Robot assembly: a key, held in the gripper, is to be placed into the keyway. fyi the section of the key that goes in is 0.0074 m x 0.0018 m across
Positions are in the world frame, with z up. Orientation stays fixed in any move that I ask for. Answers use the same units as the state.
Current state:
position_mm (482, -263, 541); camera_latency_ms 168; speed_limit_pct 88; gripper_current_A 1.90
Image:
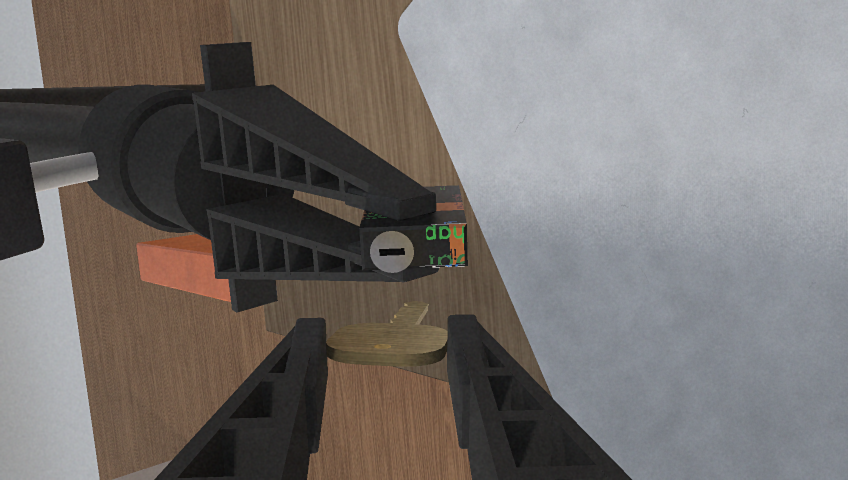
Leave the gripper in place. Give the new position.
(482, -263, 541)
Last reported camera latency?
168 ms
